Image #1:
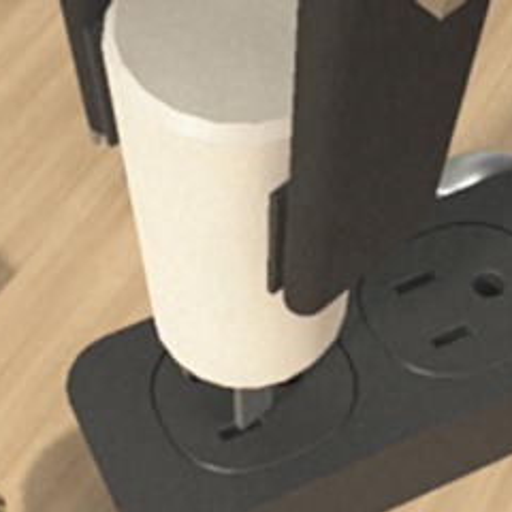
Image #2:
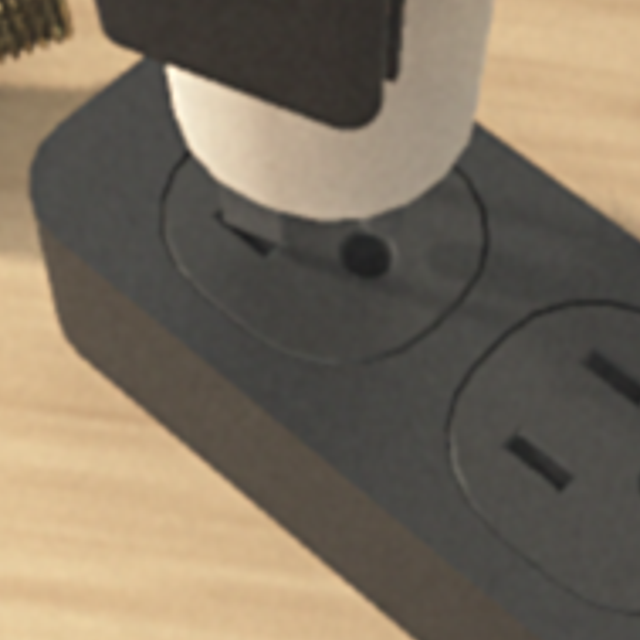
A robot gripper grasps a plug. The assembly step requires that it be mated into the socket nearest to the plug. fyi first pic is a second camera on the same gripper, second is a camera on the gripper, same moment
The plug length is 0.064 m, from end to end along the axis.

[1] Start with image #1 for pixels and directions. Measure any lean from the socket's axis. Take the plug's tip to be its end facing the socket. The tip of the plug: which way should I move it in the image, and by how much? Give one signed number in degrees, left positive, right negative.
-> -4°
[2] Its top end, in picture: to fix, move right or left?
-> left
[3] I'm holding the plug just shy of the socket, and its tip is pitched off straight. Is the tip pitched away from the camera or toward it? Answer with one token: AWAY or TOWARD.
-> AWAY
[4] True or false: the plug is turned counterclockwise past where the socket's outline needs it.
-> True
